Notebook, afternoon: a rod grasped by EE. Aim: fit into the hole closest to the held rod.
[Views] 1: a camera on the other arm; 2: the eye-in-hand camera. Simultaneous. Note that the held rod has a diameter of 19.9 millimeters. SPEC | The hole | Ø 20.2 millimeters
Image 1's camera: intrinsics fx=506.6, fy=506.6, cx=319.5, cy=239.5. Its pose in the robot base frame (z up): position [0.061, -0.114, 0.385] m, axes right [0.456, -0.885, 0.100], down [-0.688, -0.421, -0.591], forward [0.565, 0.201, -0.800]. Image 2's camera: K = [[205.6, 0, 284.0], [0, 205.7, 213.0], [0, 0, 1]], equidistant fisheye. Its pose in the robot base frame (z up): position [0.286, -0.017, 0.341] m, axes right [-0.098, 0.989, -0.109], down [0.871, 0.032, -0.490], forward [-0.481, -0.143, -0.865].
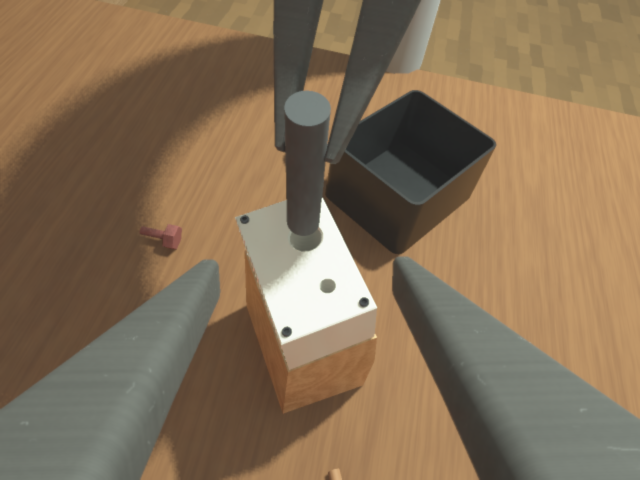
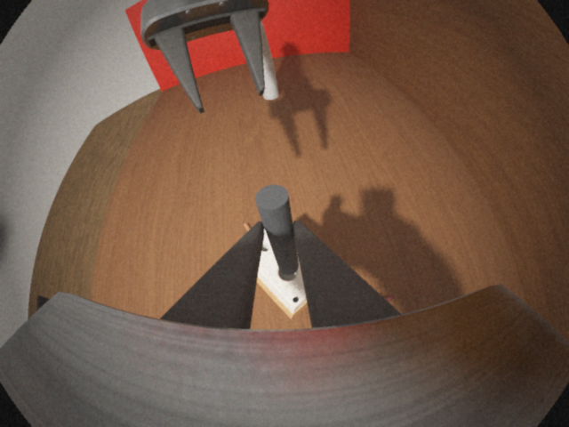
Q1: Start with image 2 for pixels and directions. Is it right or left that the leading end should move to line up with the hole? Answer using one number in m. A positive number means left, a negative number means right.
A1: 0.0001
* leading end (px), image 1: (303, 221)
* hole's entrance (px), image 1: (305, 236)
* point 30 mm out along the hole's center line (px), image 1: (301, 208)
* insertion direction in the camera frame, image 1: [0.06, 0.54, 0.84]
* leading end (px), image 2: (288, 265)
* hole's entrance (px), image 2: (287, 271)
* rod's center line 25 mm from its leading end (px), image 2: (285, 254)
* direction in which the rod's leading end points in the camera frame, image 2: [0.12, 0.62, 0.78]
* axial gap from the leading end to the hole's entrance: 0.0169 m
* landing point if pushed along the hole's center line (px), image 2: (288, 271)
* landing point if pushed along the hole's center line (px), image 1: (305, 236)
